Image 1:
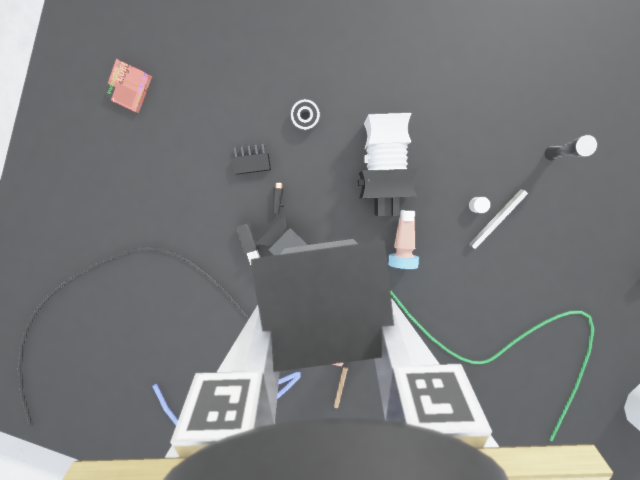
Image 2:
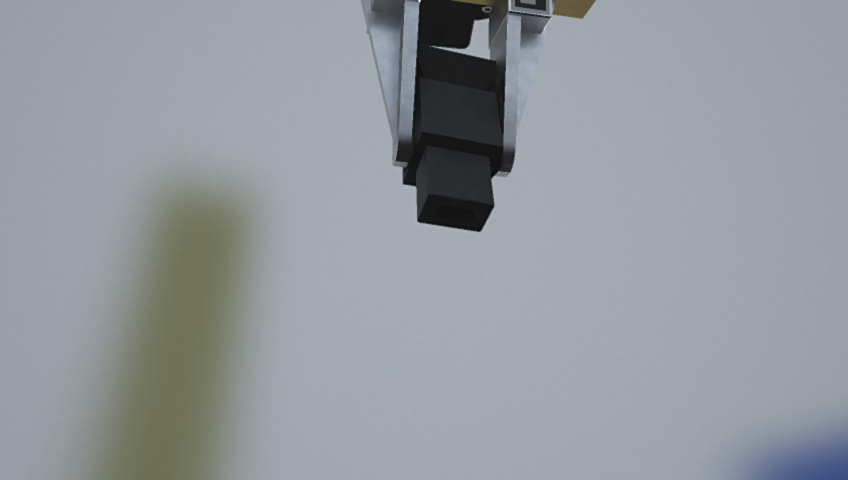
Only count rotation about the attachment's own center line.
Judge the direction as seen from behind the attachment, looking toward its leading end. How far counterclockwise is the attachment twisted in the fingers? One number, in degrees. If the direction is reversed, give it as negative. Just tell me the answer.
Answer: 6
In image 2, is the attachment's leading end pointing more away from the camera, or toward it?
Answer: Toward
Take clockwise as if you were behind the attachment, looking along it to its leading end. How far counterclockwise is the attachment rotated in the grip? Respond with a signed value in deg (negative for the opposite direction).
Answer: 6
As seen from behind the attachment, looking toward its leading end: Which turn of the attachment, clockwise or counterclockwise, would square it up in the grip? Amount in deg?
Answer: Clockwise, 6°
